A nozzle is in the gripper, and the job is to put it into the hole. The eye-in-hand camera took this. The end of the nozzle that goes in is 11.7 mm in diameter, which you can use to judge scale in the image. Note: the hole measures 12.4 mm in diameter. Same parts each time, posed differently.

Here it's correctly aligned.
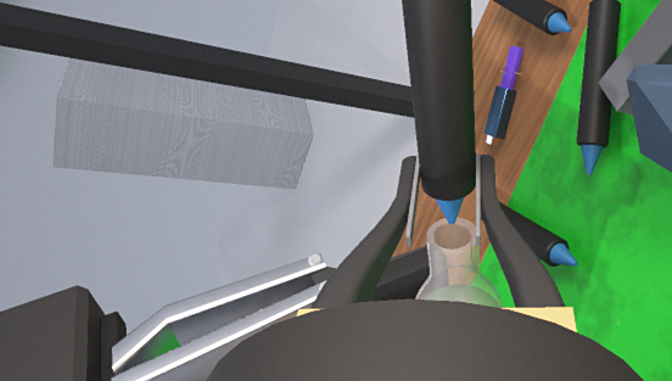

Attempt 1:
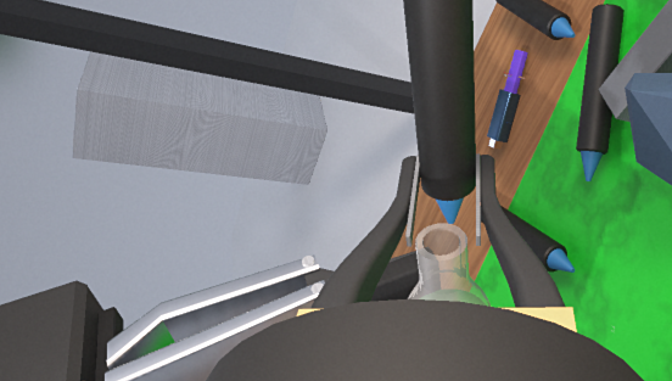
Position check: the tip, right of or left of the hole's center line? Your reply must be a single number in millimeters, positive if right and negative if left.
3.6

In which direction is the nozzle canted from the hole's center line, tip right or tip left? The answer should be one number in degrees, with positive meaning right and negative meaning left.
0

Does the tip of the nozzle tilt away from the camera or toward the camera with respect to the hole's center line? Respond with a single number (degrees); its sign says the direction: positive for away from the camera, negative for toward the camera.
0

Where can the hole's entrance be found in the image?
(441, 241)

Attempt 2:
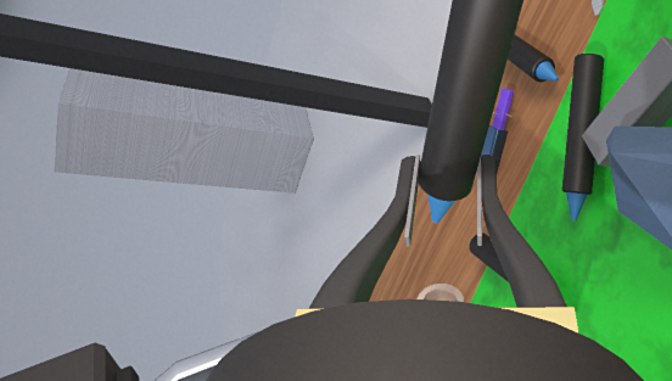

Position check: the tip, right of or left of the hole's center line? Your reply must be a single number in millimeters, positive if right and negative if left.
1.2

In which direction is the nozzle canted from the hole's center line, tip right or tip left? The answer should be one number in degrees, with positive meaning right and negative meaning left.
-13

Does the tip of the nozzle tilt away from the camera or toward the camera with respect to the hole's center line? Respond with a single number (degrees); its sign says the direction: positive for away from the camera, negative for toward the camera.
2

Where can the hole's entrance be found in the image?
(440, 302)
